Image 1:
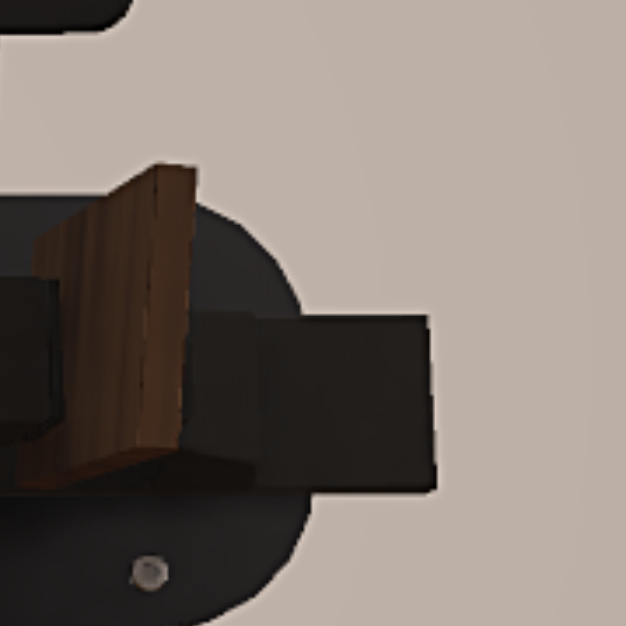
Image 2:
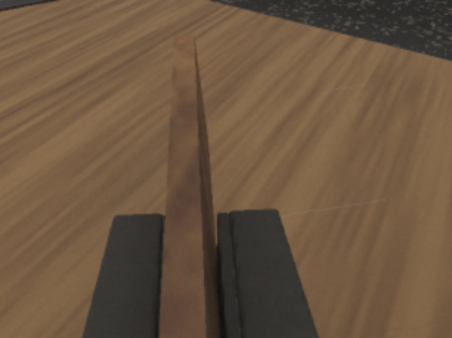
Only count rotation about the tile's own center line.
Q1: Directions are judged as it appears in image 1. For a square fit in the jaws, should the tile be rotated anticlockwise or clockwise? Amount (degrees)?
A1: Anticlockwise, 6°
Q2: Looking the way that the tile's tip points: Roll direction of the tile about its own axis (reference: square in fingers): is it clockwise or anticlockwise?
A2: Anticlockwise
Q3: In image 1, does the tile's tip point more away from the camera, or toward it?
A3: Toward
